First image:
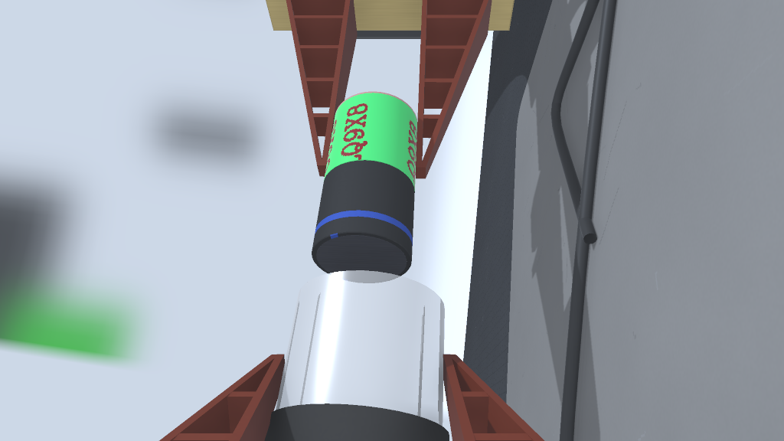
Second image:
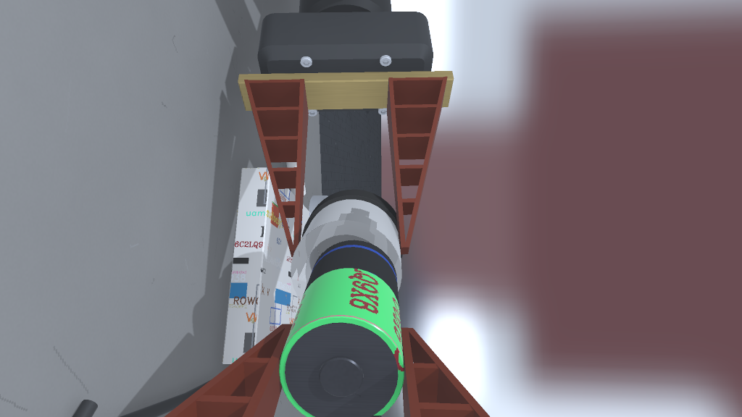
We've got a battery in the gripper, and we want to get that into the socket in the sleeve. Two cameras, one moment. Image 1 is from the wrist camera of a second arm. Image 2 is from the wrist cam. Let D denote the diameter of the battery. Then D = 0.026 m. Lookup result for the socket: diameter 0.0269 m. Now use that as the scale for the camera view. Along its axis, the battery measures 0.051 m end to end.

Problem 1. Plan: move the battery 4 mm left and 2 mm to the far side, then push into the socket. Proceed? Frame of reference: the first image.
Not yet. That move goes the wrong way. Shift the battery 4 mm right and 2 mm to the far side. Then guide it straight in.
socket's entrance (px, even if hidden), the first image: [371, 306]
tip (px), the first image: [361, 260]
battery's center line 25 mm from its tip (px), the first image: [369, 185]
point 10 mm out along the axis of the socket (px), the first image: [374, 271]
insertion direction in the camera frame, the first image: [-0.07, 0.82, -0.56]
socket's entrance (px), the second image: [346, 273]
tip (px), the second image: [354, 280]
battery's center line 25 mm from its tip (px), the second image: [349, 318]
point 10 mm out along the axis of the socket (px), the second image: [343, 285]
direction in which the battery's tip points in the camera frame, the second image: [0.02, -0.25, 0.97]
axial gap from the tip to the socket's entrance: 12 mm
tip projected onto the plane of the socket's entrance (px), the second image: [356, 266]
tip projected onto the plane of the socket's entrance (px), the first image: [356, 301]
